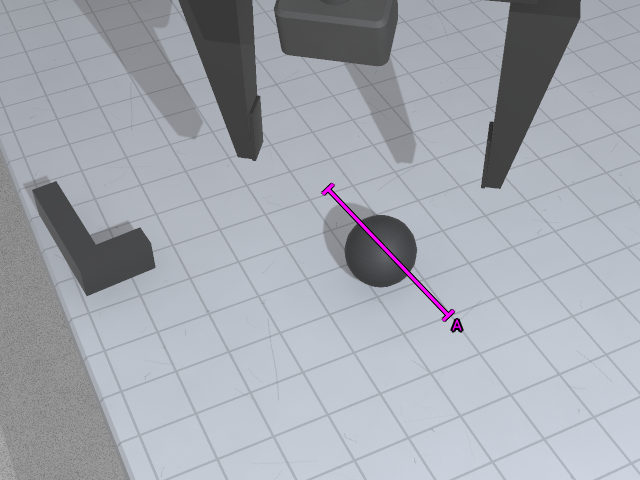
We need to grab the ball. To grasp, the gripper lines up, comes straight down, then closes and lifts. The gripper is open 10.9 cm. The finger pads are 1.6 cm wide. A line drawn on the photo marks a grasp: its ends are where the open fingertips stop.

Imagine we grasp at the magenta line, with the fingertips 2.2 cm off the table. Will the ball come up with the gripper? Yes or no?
Yes
